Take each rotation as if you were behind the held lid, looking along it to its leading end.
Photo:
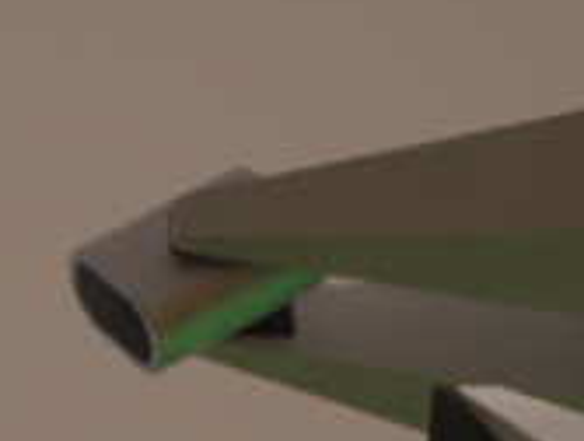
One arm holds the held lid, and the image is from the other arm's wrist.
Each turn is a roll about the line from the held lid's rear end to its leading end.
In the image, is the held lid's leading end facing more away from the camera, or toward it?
Toward
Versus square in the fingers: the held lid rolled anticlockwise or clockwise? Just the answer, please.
Clockwise
